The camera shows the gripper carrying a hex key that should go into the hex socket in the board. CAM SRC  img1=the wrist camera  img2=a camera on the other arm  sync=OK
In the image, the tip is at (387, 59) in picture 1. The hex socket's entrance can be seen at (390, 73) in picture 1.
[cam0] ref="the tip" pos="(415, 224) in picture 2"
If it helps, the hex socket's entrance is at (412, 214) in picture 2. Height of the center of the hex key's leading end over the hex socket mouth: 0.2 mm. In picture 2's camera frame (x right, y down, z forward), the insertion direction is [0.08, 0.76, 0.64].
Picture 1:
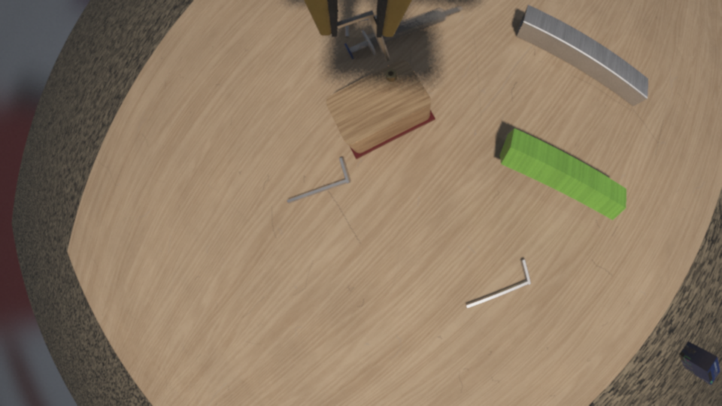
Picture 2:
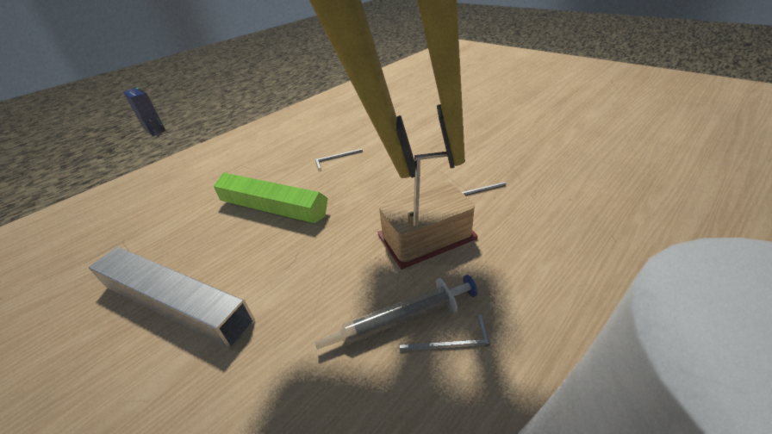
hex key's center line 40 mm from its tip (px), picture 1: (372, 19)
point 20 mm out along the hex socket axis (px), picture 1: (386, 55)
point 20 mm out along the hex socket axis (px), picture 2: (411, 187)
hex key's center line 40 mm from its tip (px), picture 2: (417, 164)
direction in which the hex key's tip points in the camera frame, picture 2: [0.02, 0.78, 0.62]
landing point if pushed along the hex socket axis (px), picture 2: (415, 225)
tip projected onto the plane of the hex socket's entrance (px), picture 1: (387, 59)

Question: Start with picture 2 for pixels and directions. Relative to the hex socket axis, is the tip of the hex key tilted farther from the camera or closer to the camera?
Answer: closer

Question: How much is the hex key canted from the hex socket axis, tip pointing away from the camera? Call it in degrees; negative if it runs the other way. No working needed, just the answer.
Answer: -2

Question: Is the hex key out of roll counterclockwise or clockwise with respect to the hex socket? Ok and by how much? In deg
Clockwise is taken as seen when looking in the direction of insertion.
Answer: Can't tell exactly from this view: probably between 42° clockwise and 7° counterclockwise. A closer look or another angle would help.

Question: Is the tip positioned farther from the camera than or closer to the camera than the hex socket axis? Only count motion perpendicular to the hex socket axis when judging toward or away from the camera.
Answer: closer

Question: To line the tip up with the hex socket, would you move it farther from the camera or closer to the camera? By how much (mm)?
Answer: farther, 9.5 mm

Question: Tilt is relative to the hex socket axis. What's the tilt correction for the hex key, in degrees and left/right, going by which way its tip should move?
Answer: 3° right

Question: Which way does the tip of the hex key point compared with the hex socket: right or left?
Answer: Left

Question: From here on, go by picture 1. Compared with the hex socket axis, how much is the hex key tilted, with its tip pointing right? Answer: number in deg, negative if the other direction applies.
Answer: 3

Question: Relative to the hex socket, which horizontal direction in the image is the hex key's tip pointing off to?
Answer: Right
